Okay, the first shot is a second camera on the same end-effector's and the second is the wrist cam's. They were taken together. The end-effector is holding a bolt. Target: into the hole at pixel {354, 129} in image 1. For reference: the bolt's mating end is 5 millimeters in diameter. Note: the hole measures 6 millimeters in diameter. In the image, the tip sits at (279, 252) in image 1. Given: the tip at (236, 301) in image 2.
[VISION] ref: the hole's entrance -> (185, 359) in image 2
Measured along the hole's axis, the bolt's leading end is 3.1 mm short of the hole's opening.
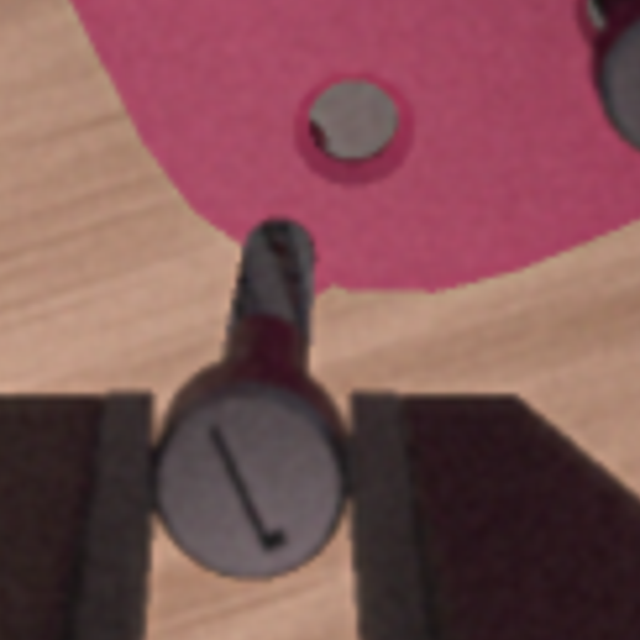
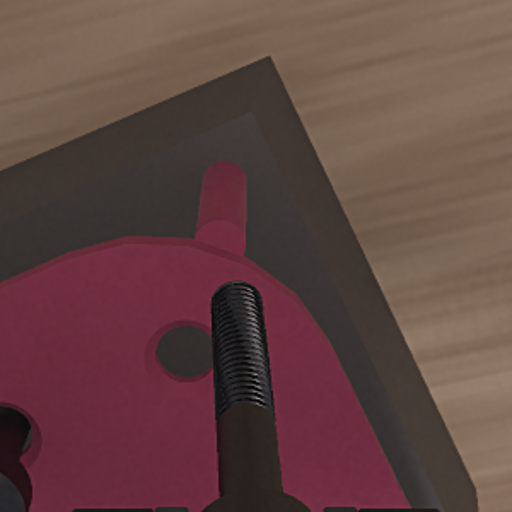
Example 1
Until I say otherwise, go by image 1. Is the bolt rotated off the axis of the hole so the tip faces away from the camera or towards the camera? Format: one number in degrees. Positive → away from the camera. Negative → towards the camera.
10

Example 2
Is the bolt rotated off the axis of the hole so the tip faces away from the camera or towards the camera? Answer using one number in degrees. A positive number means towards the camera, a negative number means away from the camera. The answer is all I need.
-10

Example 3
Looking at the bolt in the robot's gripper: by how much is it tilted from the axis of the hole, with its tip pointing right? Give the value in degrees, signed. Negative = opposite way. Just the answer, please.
2

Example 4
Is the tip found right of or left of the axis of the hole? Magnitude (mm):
5.5 mm left

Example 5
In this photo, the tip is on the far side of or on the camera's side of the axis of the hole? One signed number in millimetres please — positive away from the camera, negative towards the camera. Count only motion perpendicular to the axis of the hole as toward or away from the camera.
6.9

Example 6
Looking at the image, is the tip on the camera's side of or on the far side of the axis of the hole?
far side
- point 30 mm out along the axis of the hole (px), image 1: (386, 379)
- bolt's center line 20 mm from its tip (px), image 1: (264, 368)
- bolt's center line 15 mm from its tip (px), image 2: (244, 403)
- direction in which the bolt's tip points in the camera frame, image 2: [-0.06, -0.38, 0.92]
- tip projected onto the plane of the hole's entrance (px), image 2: (237, 288)
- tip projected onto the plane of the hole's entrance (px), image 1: (278, 230)
